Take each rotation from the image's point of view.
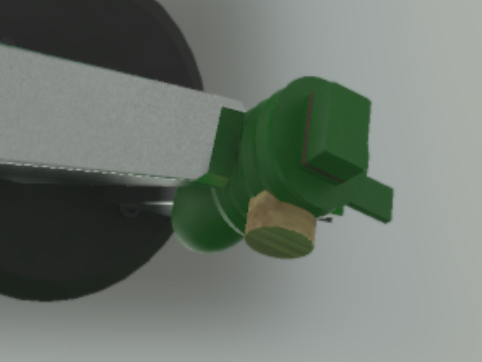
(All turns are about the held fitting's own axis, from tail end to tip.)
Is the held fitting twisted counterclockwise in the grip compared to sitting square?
No
